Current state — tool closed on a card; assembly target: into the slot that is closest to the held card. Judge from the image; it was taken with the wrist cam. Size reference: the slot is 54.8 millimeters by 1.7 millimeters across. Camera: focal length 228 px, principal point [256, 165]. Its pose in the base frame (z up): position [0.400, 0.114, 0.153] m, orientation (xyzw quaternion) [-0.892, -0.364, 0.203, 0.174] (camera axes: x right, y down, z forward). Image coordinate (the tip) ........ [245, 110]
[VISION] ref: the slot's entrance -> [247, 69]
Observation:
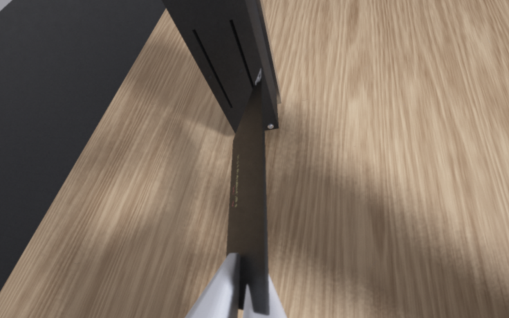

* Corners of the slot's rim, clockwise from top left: [229, 21], [232, 20], [259, 102], [256, 102]
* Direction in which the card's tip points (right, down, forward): [0.00, -0.87, 0.49]
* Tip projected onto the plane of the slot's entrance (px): [245, 73]
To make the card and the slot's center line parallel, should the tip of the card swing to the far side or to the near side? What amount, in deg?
Near side, 1°
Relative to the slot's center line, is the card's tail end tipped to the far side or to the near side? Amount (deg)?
Near side, 1°
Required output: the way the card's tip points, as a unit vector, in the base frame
[-0.75, 0.66, -0.03]
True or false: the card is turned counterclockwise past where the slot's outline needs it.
False
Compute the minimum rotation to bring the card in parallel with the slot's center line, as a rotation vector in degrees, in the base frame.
[1, 1, 0]
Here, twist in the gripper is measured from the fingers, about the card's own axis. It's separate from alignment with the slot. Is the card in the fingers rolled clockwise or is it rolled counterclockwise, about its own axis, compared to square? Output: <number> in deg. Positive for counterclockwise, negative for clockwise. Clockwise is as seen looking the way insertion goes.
-30
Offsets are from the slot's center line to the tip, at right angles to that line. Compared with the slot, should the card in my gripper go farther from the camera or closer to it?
It should go closer to the camera.
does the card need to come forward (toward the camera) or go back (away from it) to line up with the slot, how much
forward, 3.1 mm
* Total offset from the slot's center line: 3.2 mm
